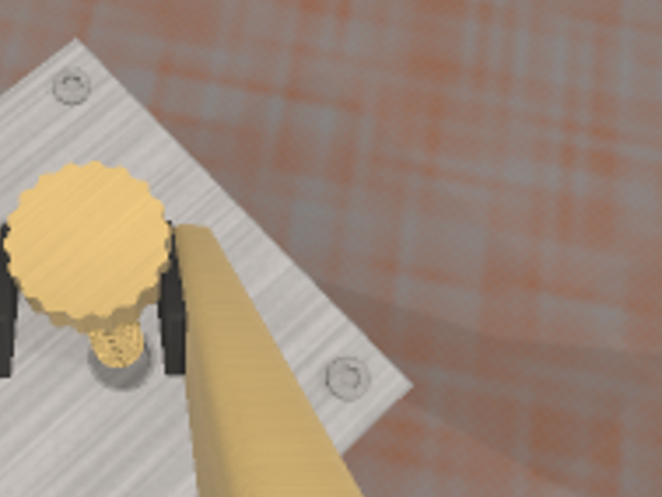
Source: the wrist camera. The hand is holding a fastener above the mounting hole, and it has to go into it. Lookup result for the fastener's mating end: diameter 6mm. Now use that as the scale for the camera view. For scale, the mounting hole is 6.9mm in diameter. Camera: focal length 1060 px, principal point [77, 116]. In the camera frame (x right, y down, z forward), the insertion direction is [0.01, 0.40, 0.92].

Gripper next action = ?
Tilt the fastener's back end 6° right and 3° down in the image, pivoting on its lower end. Shift the fastener 1 mm down in the image. Then push it straight in.
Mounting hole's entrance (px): [121, 357]
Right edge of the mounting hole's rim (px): [151, 357]
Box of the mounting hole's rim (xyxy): [92, 328, 151, 387]
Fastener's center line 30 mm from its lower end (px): [93, 260]
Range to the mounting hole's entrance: 12.8 cm
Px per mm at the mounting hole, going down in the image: 8.6
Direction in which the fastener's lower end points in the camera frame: [0.11, 0.44, 0.89]
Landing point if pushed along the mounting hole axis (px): [117, 346]
